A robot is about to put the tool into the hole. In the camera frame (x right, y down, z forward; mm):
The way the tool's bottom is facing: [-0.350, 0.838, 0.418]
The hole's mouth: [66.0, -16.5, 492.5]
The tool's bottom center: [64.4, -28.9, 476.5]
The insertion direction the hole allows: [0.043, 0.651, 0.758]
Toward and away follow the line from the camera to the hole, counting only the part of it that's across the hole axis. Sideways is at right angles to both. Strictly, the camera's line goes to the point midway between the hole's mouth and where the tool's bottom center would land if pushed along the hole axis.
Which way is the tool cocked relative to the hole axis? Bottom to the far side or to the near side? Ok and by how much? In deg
near side, 26 degrees
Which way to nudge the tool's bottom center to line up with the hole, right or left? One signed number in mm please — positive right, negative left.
0.5
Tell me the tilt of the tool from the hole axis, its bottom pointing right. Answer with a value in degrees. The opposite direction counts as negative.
-19
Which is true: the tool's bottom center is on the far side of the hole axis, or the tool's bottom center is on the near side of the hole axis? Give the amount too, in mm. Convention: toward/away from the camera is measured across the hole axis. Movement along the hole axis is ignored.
near side, 1.1 mm
